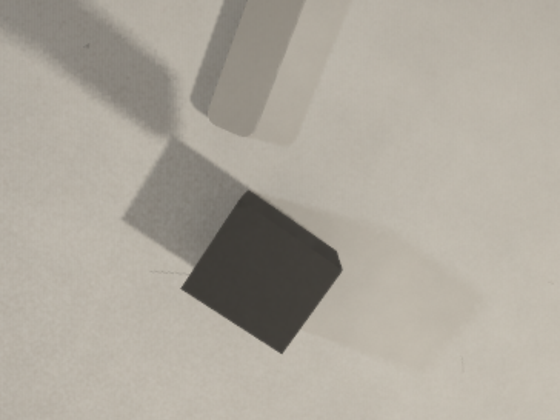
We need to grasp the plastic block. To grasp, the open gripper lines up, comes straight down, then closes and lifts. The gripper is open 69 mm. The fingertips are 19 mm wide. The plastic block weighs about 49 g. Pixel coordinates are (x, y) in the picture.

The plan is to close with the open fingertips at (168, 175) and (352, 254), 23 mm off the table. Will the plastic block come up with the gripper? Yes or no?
Yes
